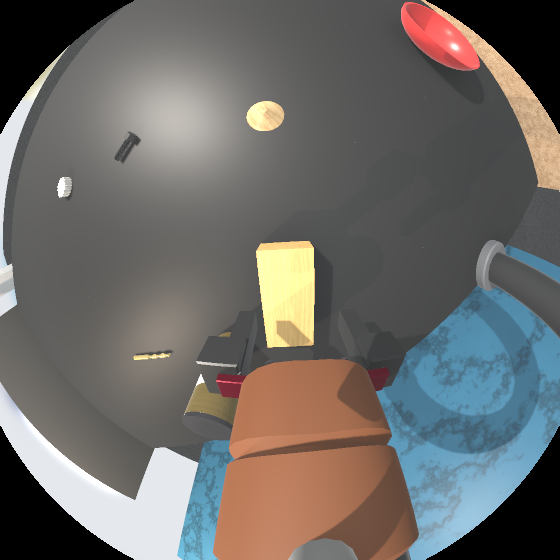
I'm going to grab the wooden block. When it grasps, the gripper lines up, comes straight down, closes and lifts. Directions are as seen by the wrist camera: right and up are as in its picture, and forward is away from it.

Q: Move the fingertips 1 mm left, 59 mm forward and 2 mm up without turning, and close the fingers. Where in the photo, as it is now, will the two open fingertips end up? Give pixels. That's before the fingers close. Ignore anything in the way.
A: (262, 307) and (322, 306)

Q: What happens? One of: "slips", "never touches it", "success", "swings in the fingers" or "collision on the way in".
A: success

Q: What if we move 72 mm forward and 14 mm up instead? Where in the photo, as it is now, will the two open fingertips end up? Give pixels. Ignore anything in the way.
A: (263, 295) and (321, 294)

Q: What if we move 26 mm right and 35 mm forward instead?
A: (287, 312) and (352, 310)

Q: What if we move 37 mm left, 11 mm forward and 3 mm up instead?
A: (218, 312) and (293, 312)
